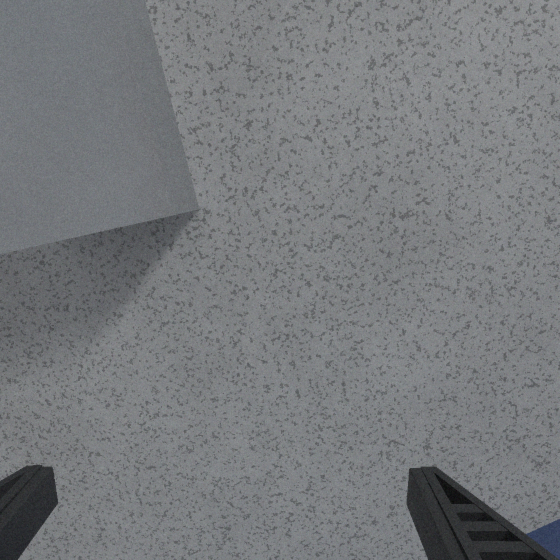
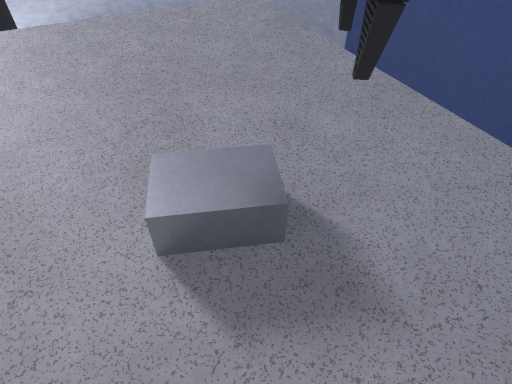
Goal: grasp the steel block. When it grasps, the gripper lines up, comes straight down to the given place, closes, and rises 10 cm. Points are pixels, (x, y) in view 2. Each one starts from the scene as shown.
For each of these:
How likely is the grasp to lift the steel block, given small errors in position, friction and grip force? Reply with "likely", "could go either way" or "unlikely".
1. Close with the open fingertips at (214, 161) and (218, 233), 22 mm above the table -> likely
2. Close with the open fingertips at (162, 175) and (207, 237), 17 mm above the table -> unlikely
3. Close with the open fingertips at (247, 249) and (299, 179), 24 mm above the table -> unlikely
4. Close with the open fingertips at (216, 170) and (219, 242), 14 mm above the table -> likely
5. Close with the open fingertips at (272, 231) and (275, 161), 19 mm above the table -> unlikely
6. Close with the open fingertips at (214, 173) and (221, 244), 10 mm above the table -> likely
